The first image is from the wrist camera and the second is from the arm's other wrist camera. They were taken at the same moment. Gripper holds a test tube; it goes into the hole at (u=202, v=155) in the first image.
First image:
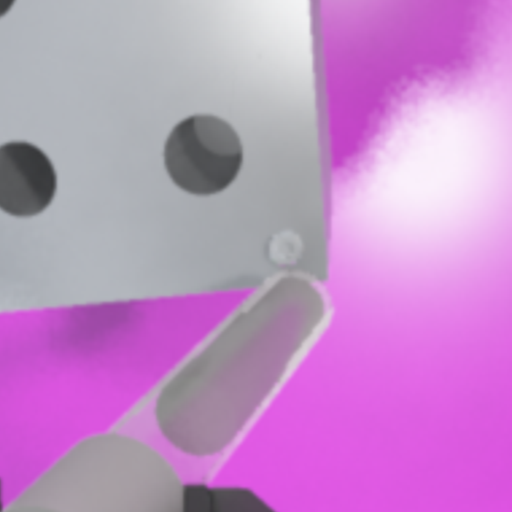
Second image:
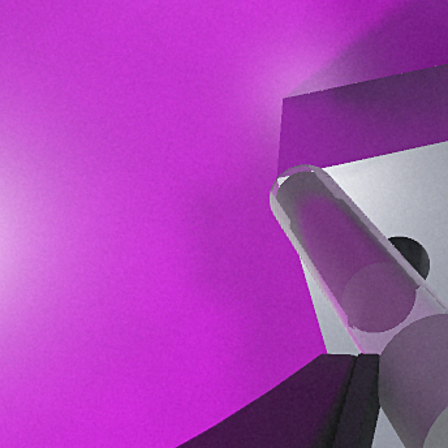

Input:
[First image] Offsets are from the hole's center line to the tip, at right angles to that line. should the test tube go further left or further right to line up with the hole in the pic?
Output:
further left
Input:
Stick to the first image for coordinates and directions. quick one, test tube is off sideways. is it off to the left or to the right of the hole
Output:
to the right
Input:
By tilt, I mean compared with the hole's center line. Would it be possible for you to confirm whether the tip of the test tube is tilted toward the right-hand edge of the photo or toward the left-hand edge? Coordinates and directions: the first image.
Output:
It is tilted toward the right-hand edge.
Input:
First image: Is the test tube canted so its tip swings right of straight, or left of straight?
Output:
Right
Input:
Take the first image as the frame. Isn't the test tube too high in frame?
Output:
No
